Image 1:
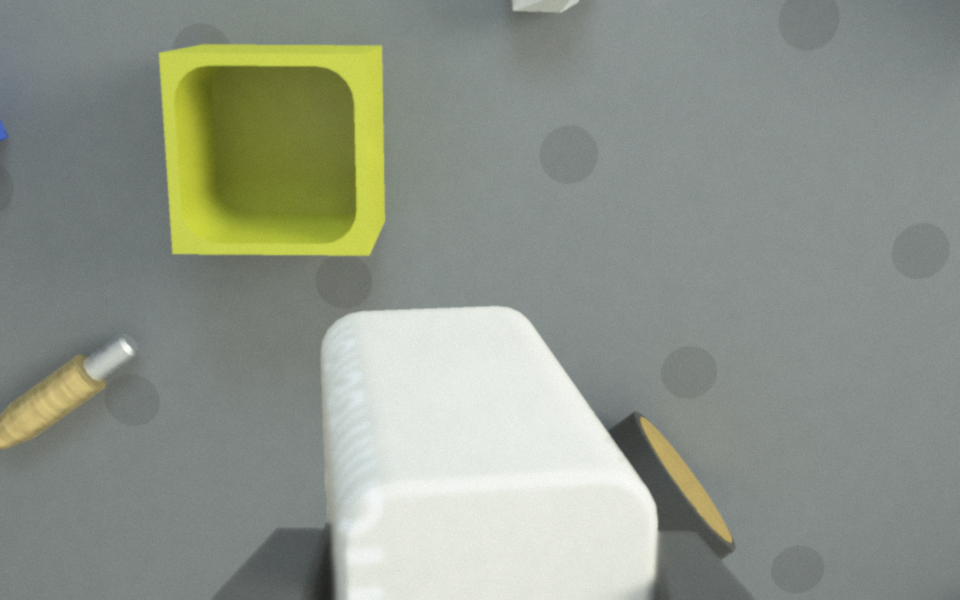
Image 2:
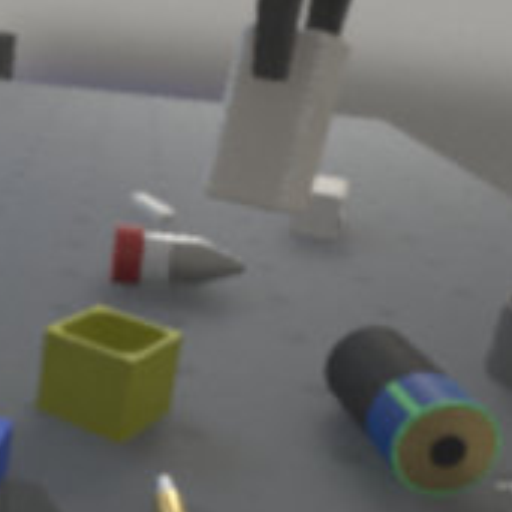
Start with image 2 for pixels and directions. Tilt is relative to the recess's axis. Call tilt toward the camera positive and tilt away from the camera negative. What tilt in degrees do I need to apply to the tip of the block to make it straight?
-9°

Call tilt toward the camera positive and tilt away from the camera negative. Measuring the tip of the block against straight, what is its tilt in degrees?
+9°

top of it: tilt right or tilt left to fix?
left

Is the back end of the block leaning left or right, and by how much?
Right, 4°

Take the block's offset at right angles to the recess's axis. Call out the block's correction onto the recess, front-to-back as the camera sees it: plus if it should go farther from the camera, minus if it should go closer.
-15.9 mm

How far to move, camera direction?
15.9 mm toward the camera.

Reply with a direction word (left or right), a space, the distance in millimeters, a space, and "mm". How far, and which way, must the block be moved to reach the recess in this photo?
left 37.9 mm

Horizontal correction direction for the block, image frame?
left
